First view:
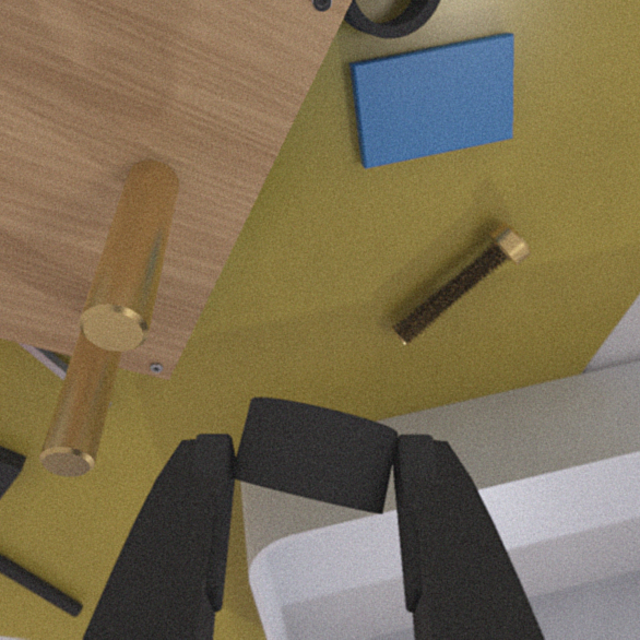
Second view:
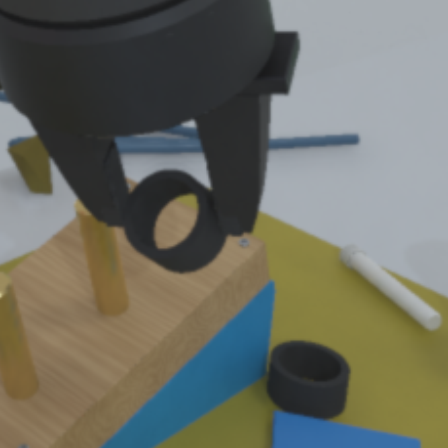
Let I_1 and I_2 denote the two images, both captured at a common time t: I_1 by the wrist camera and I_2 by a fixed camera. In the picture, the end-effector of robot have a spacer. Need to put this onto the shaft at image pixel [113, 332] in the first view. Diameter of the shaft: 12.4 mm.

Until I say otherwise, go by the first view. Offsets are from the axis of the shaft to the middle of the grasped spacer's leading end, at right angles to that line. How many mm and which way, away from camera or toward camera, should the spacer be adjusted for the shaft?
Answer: 10.7 mm toward the camera.
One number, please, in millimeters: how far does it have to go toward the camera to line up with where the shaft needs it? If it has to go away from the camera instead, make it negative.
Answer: +10.7 mm
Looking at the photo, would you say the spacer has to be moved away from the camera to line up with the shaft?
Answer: No
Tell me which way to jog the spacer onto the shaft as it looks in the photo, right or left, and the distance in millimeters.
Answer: Left, 40.7 millimeters
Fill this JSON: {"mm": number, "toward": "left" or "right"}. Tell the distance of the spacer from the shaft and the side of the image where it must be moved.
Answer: {"mm": 40.7, "toward": "left"}
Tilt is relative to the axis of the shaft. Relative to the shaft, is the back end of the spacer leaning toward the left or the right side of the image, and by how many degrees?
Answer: Toward the left side, 10 degrees
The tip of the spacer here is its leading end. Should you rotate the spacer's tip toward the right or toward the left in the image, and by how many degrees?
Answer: Toward the left, 10°
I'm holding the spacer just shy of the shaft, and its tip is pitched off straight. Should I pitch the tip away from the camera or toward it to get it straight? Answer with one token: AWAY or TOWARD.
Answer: AWAY
